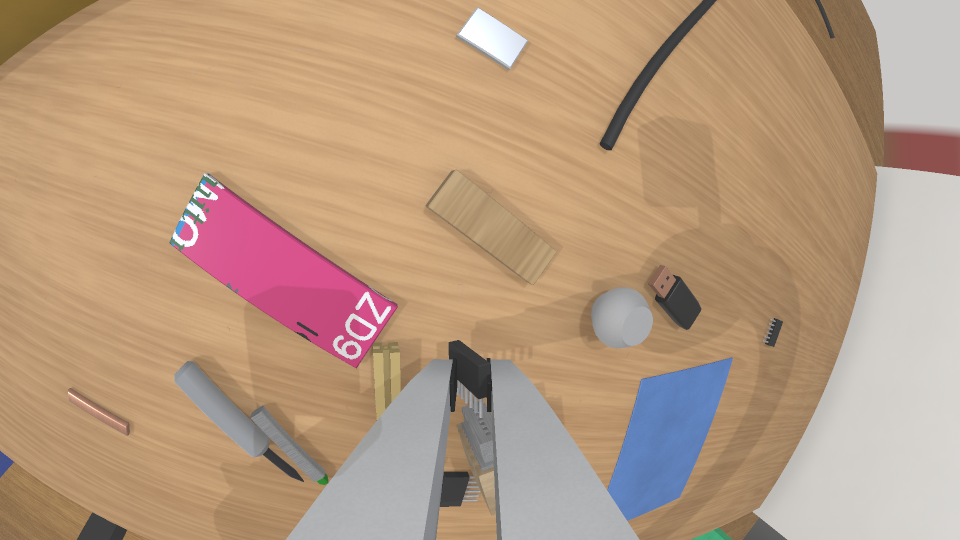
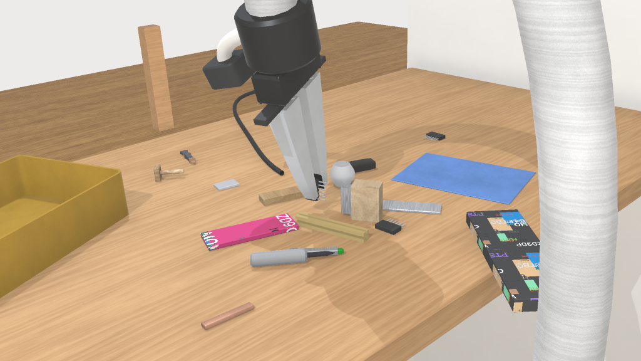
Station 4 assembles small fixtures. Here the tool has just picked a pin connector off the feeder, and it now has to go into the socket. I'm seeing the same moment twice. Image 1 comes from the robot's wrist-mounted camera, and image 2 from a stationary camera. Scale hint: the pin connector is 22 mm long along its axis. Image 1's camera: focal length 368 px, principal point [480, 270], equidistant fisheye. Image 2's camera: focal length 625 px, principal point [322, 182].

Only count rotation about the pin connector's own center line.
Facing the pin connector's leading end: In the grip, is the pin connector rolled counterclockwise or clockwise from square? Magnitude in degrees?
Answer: 30° clockwise
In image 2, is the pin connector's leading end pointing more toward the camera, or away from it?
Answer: toward
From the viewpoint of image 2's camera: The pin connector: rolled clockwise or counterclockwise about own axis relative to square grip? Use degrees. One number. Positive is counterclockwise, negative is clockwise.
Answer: -30
